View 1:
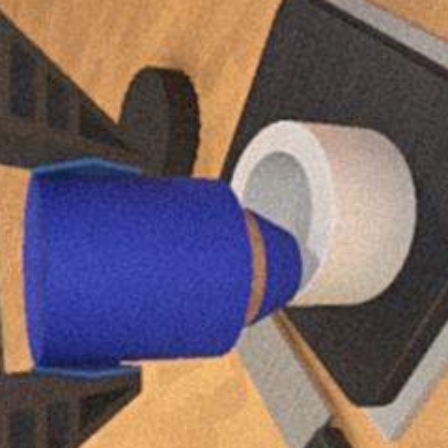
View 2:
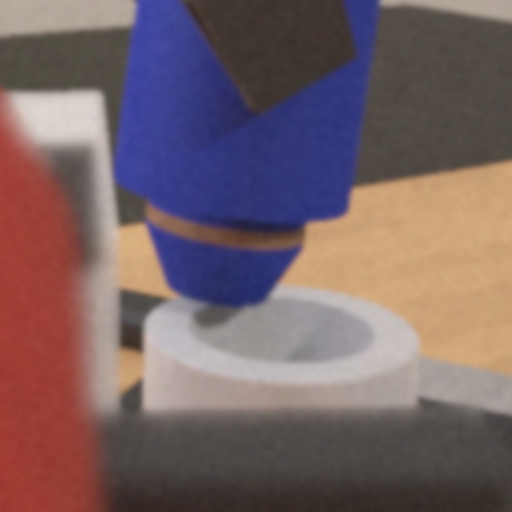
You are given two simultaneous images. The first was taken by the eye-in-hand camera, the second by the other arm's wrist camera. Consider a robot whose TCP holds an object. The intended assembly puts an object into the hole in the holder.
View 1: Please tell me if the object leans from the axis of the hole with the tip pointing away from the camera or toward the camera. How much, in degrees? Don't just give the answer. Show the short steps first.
If it were straight, the object would be seen about 55° from end-on
It's seen about 62° from end-on
Its rear end leans 62 - 55 = 7° away from the camera, so its tip points toward the camera
Answer: toward, 7°
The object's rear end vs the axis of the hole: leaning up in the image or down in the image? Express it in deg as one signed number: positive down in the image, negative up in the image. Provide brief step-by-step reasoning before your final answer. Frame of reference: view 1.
Tip at [282, 267]
50 mm back along its center line: [57, 270]
If it were straight, that would be at [63, 265]
The difference has a component of 6.0 px down in the image
At about 5.07 px/mm, that's 6.0 / 5.07 = 1.2 mm
Its rear end leans asin(1.2 / 50) = 1° that way, so its tip points up in the image
Answer: 1
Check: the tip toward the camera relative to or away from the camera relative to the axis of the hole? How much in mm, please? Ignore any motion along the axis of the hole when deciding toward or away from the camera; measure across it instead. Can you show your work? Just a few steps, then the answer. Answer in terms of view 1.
View 1: tip at [282, 267], hole at [272, 214]
View 2: tip at [216, 291], hole at [280, 328]
Let g be the gap along the axis, d the offset away from view 1's camera, and s the offset downward in view 1
s ≈ 11.8 mm
In view 1 it looks -2.9 mm out along the axis: 0.83 g + 0.56 d - 0.03 s = -2.9
In view 2 it looks -10.6 mm across the axis (right is positive): 0.97 d - 0.25 s = -10.6
Solving: g = 2.3 mm, d = -7.9 mm
Answer: toward, 7.9 mm
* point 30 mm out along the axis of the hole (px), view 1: [153, 209]
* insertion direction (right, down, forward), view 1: [0.94, 0.00, 0.35]
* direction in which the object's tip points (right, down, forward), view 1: [0.97, -0.02, 0.24]
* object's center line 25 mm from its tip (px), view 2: [237, 139]
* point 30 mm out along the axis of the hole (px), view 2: [287, 138]
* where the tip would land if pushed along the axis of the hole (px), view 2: [215, 303]
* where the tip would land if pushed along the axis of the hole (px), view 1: [291, 267]
